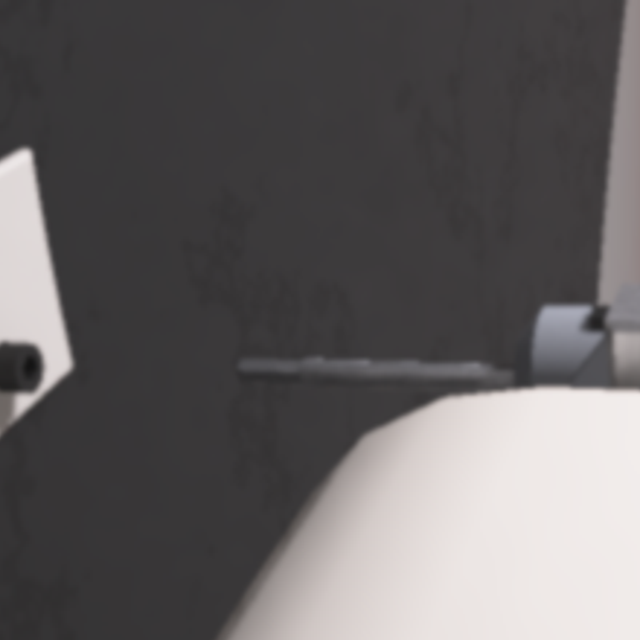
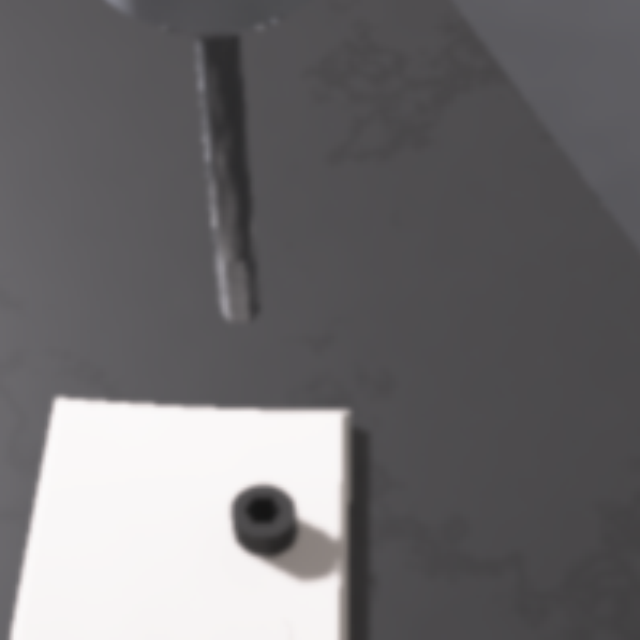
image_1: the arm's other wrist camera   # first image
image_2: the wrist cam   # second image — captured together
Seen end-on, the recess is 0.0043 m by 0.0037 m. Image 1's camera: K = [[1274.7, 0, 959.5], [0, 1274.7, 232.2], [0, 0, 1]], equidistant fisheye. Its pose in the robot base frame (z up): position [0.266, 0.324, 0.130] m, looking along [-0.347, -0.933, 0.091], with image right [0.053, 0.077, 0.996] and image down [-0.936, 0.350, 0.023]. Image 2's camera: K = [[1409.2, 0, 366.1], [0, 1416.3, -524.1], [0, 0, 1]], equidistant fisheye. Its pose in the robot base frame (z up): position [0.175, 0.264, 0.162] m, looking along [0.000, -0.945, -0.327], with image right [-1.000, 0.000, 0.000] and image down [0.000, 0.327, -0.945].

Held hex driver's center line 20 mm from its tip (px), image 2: (229, 176)

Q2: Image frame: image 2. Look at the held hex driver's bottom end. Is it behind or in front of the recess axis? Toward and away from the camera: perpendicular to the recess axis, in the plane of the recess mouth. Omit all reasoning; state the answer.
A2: Behind

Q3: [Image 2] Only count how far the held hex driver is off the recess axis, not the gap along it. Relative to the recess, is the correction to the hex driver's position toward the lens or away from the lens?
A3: Toward the lens
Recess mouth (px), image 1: (30, 368)
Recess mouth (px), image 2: (263, 510)
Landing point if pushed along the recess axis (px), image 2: (259, 488)

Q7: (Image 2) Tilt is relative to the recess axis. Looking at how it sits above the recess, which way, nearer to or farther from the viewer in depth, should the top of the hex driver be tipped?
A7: Toward the viewer
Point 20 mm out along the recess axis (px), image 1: (136, 377)
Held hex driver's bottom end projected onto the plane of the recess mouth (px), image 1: (39, 356)
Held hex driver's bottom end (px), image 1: (241, 370)
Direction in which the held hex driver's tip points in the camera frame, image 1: [-0.99, -0.01, -0.13]

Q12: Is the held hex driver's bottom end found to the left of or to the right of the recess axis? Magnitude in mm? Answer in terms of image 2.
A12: 0 mm

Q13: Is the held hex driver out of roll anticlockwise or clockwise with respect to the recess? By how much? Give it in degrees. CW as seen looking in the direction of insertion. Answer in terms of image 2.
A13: Can't tell exactly from this view: somewhere between 14 degrees clockwise and 14 degrees anticlockwise. A closer look or another angle would help.
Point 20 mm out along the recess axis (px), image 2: (253, 422)
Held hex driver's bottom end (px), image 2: (241, 312)
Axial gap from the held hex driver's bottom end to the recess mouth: 36 mm

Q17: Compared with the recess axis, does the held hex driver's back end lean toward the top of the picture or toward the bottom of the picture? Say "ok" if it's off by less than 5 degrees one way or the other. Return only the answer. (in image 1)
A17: ok

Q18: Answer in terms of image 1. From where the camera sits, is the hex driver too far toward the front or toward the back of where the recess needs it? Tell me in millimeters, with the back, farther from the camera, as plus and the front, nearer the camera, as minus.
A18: +2 mm

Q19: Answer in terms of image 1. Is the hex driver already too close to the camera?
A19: No
